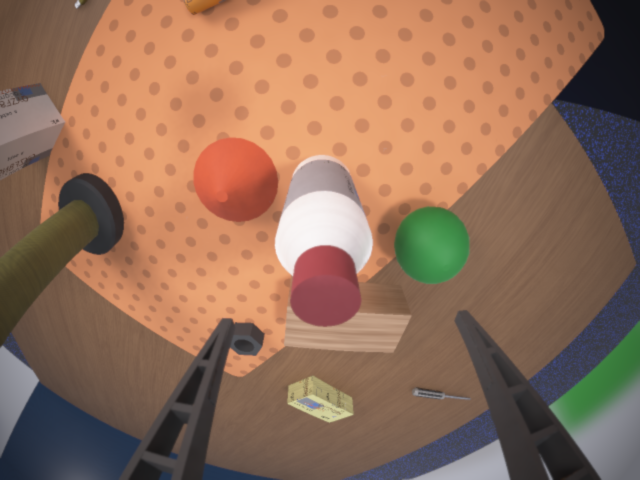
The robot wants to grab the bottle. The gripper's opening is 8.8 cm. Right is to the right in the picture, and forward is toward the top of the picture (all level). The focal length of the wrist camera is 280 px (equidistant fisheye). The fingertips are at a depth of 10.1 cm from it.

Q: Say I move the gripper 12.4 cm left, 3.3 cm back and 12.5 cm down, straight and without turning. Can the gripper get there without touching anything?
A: No

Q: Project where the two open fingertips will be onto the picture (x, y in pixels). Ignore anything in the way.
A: (149, 237) and (235, 235)
